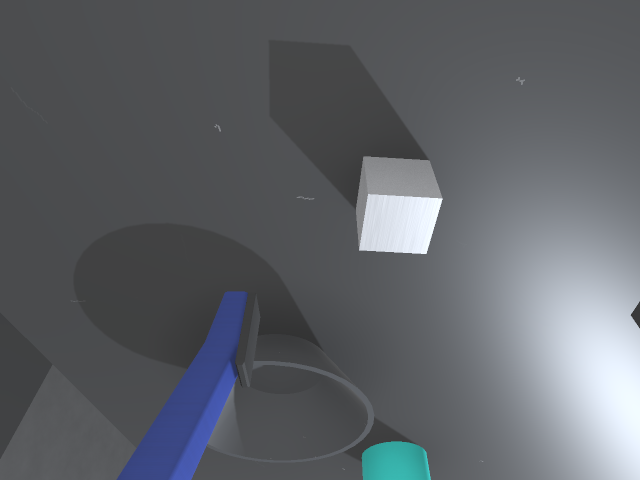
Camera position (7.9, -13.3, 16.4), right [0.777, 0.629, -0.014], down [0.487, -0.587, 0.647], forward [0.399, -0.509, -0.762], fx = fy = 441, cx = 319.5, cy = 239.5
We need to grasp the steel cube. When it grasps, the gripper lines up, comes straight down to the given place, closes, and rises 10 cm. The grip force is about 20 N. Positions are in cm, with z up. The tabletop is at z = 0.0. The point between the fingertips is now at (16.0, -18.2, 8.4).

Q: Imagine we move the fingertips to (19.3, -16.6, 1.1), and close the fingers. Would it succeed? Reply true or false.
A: false
